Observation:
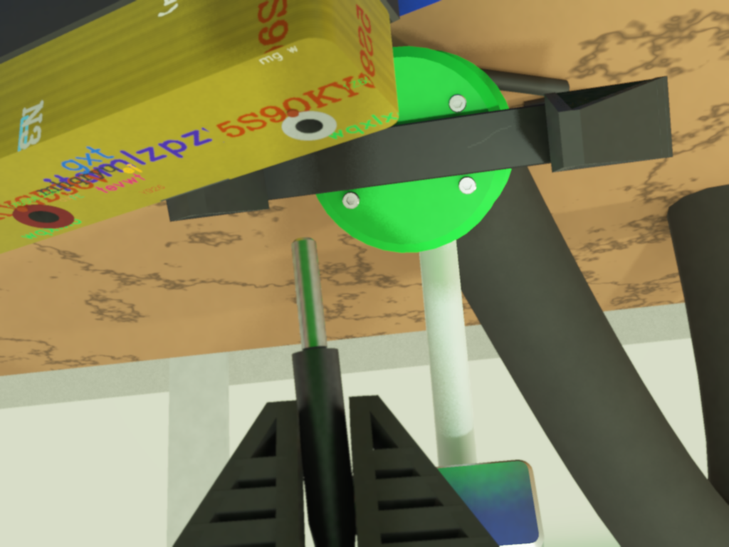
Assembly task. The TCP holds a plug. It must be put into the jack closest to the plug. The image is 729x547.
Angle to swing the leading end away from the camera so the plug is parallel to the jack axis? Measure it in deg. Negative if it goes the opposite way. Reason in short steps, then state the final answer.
Leading end at (303, 239)
30 mm back along its center line: (323, 431)
If it were straight, that would be at (312, 430)
The difference has a component of 3.6 px farther from the camera
At about 1.07 px/mm, that's 3.6 / 1.07 = 3.4 mm
Its tail end leans asin(3.4 / 30) = 7° that way, so its leading end points closer to the camera
So: +7

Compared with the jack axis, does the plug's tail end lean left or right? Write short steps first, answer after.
Leading end at (303, 239)
30 mm back along its center line: (323, 431)
If it were straight, that would be at (312, 430)
The difference has a component of 11.1 px right
At about 6.81 px/mm, that's 11.1 / 6.81 = 1.6 mm
Its tail end leans asin(1.6 / 30) = 3° that way, so its leading end points left
So: right
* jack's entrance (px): (309, 126)
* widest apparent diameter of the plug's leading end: 18 px
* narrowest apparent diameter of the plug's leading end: 5 px
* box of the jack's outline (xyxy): [295, 118, 323, 133]
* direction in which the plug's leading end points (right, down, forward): [-0.12, -0.97, 0.23]
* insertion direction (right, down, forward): [-0.07, -0.94, 0.34]
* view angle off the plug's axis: 73°
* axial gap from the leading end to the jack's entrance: 20.7 mm
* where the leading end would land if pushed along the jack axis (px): (297, 126)
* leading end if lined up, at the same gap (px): (315, 239)
